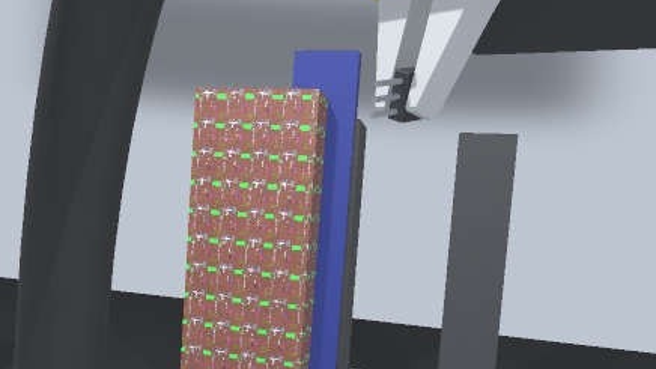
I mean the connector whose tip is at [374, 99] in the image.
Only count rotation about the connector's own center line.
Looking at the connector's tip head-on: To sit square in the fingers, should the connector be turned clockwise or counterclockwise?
Counterclockwise
